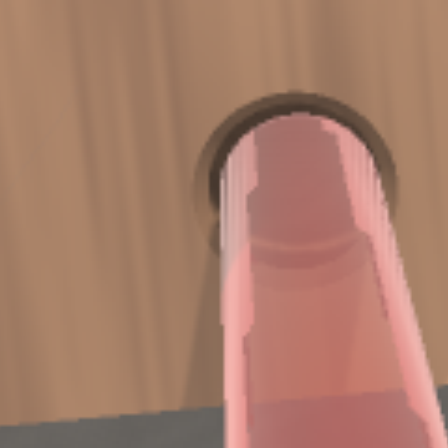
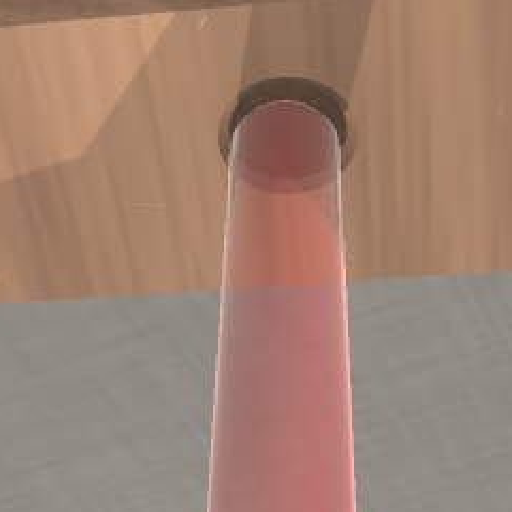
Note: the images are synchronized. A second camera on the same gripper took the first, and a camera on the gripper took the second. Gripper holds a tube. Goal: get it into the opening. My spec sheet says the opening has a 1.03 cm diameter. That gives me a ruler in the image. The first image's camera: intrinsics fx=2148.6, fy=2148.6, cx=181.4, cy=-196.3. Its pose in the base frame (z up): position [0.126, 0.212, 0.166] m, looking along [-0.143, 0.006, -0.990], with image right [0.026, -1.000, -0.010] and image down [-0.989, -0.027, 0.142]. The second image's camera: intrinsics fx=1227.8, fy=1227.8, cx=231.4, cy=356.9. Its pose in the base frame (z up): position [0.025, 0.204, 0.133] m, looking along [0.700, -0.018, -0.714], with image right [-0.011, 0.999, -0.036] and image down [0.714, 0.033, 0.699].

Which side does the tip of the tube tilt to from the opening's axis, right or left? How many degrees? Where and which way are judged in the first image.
0°
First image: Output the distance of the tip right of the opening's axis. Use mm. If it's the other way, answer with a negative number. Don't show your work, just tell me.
0.3
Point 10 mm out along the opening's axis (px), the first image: [303, 250]
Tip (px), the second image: [285, 142]
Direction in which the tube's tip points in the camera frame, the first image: [0.01, -0.14, 0.99]
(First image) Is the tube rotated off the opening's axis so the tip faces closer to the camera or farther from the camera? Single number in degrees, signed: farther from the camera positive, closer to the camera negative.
0
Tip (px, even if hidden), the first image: [299, 186]
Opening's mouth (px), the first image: [295, 191]
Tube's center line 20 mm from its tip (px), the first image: [317, 313]
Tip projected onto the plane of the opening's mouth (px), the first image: [299, 185]
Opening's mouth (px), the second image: [287, 137]
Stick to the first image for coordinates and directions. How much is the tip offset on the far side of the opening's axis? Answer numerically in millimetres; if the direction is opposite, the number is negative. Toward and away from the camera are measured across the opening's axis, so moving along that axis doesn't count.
-0.3
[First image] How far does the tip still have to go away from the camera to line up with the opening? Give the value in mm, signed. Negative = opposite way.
0.3
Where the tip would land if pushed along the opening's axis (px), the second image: [285, 141]
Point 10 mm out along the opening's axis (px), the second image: [287, 208]
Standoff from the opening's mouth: 0.2 mm
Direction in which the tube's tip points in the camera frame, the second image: [0.04, -0.70, 0.71]
